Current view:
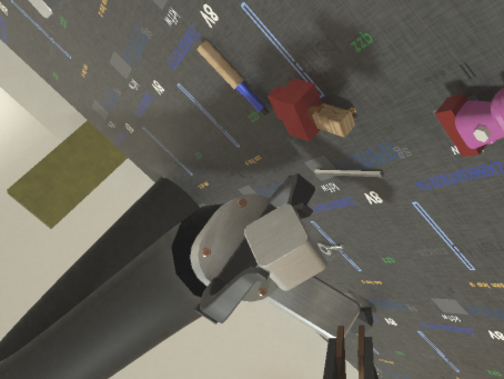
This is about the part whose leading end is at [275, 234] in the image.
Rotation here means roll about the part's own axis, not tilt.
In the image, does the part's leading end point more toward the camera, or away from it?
Toward
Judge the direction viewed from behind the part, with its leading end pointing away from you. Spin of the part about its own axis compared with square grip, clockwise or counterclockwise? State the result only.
Counterclockwise
